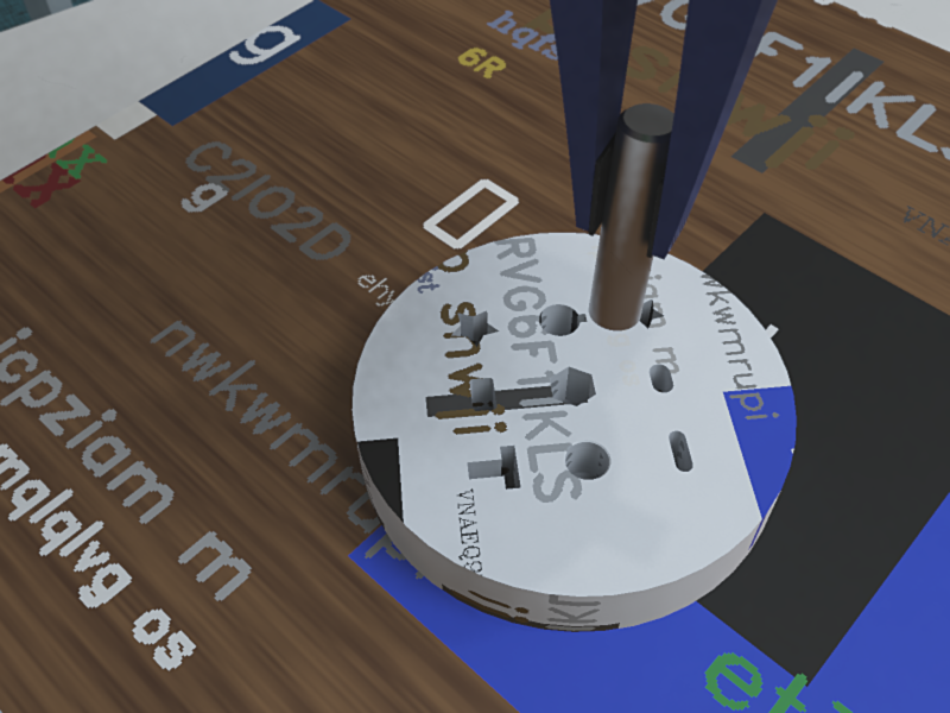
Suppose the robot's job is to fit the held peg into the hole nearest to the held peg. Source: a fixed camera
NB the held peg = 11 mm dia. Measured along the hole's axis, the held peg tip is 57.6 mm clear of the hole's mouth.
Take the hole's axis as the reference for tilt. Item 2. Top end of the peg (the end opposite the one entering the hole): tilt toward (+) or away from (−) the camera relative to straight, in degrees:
-4°
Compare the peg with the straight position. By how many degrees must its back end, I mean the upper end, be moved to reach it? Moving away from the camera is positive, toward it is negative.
-4°
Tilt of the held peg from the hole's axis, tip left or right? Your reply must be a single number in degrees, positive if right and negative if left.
-1
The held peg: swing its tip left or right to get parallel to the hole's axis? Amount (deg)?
1° right
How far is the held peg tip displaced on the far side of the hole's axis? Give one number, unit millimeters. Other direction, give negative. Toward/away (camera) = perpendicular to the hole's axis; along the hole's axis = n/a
+0.5
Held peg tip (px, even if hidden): x=614, y=314
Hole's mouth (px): x=587, y=459
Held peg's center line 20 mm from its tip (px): x=627, y=244
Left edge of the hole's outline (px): x=565, y=456
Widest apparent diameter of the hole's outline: 45 px
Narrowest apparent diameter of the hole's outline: 37 px
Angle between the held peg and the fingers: 5°
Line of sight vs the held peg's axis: 44°
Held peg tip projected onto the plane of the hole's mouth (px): x=591, y=458
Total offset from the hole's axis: 1.2 mm
